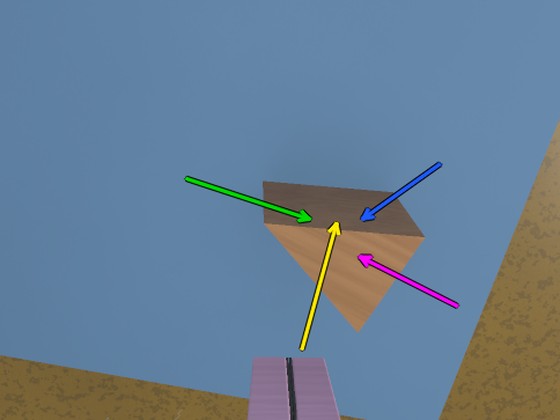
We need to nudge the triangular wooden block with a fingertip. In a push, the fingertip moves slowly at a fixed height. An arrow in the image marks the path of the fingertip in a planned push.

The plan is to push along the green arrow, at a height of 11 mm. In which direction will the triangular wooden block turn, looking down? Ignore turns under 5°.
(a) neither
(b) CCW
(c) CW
c
